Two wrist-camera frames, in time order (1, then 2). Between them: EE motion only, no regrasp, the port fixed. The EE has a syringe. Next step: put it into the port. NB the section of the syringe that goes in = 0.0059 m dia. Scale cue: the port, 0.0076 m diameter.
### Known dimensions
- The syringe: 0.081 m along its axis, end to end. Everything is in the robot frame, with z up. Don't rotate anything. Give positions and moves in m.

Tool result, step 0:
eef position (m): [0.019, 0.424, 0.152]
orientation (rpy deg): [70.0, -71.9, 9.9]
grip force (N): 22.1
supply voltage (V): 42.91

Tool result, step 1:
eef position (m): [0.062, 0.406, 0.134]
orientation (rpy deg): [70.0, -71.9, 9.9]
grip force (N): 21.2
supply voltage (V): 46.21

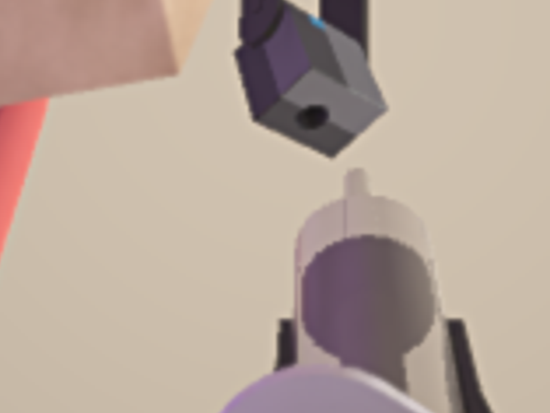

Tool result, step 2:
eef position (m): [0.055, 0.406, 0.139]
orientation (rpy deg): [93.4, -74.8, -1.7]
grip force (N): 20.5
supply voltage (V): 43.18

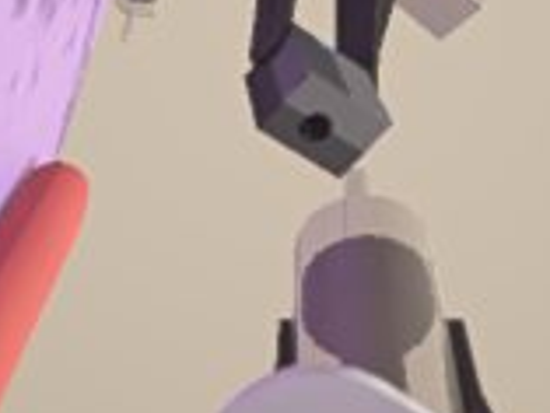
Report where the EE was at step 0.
[0.019, 0.424, 0.152]
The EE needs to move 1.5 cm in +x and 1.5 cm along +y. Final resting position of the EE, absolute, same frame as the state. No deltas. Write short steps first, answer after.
Now at [0.055, 0.406, 0.139]
Move by [0.015, 0.015, 0.000]
x: 0.055 + 0.015 = 0.070
y: 0.406 + 0.015 = 0.421
z: 0.139 + 0.000 = 0.139
Answer: [0.070, 0.421, 0.139]
